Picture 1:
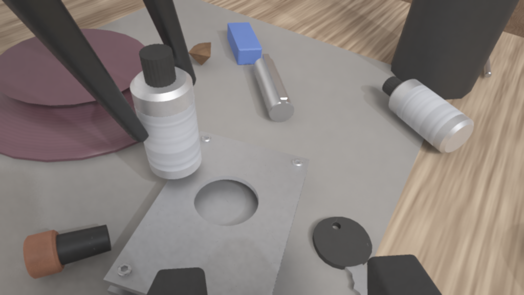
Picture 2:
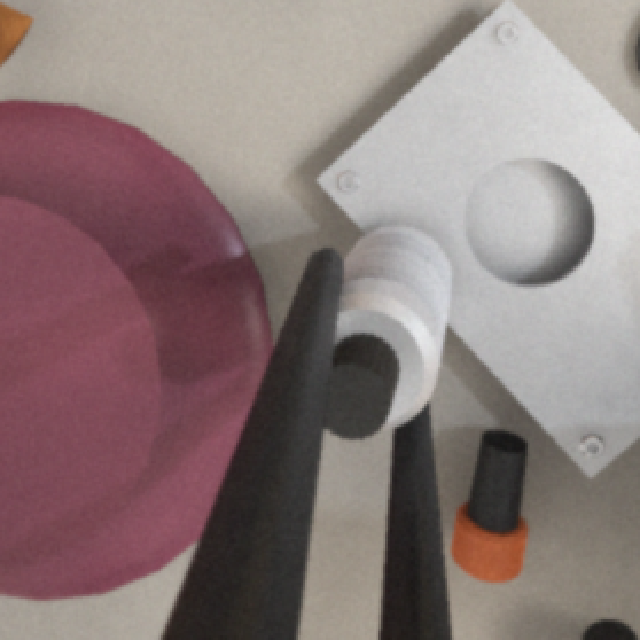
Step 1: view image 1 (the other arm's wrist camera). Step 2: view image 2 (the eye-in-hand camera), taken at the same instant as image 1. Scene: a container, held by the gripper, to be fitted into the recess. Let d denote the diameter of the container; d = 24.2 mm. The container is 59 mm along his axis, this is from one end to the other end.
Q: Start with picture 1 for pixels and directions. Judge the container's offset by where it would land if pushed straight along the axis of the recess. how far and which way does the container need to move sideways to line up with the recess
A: 22.5 mm right
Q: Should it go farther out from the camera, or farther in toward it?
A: Farther in toward the camera, 22.0 mm.
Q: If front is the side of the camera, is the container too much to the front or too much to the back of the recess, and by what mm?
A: Too much to the back, 22.0 mm.
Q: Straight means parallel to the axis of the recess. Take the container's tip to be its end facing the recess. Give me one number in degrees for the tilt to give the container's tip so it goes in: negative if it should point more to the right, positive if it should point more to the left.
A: +4°
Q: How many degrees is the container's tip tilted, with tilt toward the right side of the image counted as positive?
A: 4°
